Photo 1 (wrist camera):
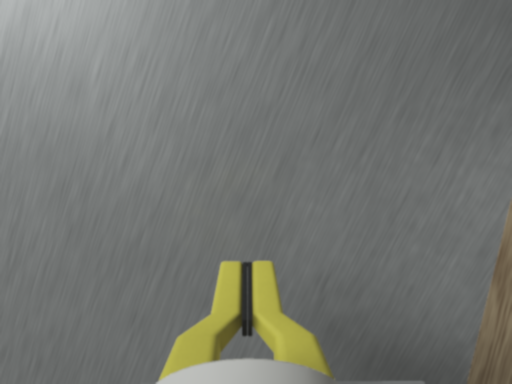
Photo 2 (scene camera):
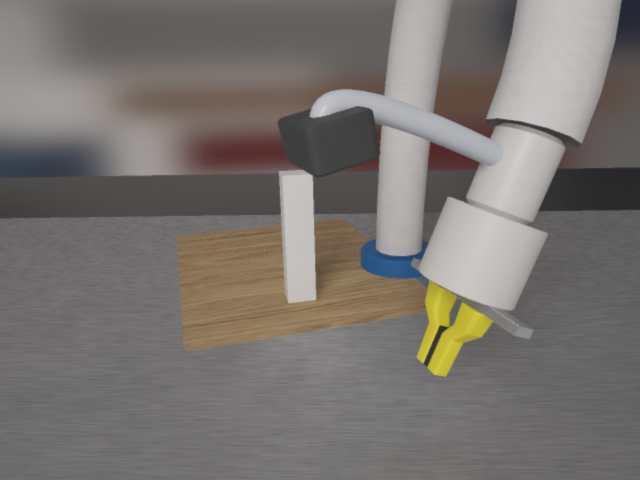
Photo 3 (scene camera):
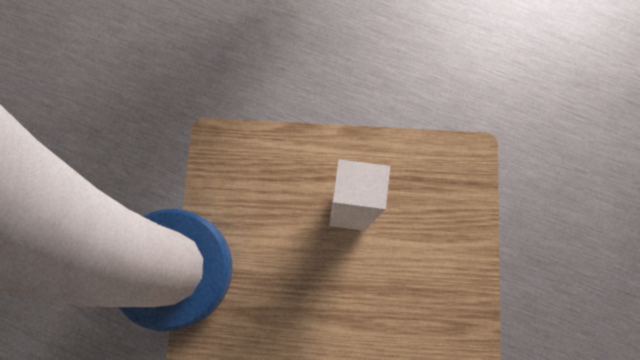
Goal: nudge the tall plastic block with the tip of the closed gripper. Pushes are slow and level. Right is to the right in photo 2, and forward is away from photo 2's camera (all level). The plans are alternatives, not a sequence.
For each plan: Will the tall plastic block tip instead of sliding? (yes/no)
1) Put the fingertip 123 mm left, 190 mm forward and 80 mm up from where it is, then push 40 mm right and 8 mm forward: yes
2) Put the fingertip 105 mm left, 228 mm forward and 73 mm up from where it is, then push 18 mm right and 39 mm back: yes
